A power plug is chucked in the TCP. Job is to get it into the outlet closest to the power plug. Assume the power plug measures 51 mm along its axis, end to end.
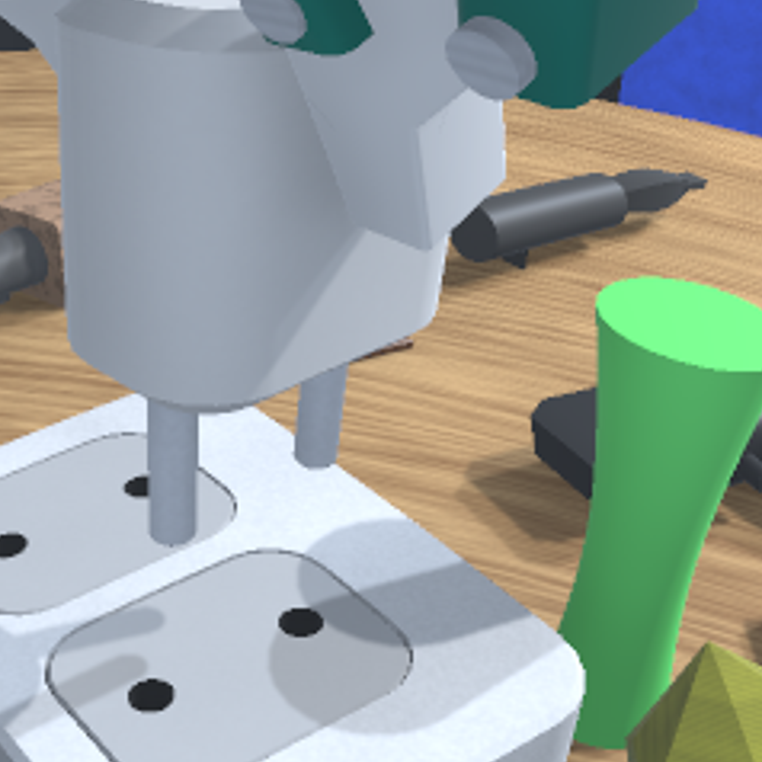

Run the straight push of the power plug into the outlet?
Not yet. Tilt the power plug's back end 4 degrees left and 2 degrees farther from the camera, pivoting on its leading end. Turn it 9 degrees clockwise, as seen from its back end. Shift the power plug 2.5 mm left and 4.1 mm closer to the camera. Then push it straight in.
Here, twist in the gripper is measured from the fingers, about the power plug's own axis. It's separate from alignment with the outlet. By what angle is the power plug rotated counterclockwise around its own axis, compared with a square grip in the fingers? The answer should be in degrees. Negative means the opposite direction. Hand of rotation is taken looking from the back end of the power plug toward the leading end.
0
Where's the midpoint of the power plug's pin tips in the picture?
[246, 495]
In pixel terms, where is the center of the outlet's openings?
[228, 657]
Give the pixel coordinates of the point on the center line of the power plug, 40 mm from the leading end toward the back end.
[272, 105]
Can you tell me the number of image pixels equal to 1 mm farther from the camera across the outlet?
6.4
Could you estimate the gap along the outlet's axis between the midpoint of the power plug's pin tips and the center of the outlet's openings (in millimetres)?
17.9 mm
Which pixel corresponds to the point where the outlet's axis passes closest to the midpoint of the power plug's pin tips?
[221, 520]
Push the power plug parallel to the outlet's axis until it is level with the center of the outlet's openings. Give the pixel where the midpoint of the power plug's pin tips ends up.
[250, 631]
